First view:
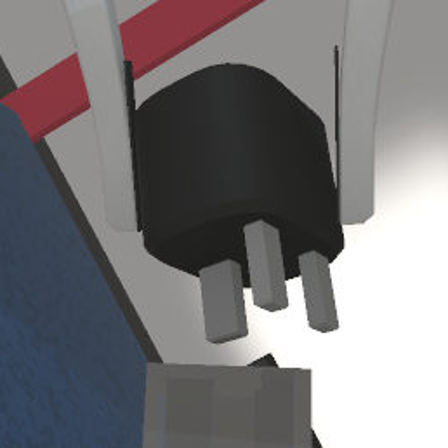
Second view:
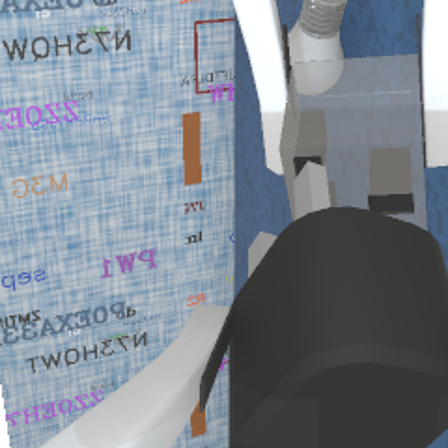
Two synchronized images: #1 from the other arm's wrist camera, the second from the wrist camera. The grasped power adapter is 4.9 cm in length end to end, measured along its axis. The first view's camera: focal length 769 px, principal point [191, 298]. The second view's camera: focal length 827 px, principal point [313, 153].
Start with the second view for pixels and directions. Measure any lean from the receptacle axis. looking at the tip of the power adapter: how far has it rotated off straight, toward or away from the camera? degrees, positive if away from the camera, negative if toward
-2°
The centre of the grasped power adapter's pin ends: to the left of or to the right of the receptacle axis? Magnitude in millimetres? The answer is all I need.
Left, 6.8 mm
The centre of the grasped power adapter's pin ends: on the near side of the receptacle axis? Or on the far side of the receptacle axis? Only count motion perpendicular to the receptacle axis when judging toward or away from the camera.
Near side
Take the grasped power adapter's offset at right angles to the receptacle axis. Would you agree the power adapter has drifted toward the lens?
Yes
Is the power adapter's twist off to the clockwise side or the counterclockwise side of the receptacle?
clockwise
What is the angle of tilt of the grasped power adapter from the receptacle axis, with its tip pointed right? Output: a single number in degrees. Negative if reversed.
-8
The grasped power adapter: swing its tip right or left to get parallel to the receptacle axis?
Right
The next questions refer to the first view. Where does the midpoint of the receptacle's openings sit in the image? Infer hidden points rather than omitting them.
[226, 382]
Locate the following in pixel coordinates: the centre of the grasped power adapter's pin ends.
[258, 330]
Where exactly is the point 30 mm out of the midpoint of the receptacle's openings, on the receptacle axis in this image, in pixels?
[230, 245]
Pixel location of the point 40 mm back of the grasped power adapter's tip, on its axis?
[236, 156]
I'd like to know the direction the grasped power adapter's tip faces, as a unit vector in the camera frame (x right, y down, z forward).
[0.09, 0.94, -0.33]
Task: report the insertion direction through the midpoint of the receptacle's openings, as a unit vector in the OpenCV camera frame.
[-0.04, 0.96, -0.28]
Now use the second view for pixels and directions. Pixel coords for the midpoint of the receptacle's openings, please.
[357, 206]
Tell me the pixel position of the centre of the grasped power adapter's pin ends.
[325, 220]
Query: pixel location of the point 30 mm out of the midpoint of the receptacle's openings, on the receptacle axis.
[353, 312]
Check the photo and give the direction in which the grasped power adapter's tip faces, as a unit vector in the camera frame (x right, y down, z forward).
[-0.07, -0.67, 0.74]
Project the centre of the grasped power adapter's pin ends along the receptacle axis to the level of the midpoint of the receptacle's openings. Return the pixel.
[327, 188]
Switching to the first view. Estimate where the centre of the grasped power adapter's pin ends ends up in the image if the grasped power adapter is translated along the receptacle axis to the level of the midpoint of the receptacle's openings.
[257, 378]
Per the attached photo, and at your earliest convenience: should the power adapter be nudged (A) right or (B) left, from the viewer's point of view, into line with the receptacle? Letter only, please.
B
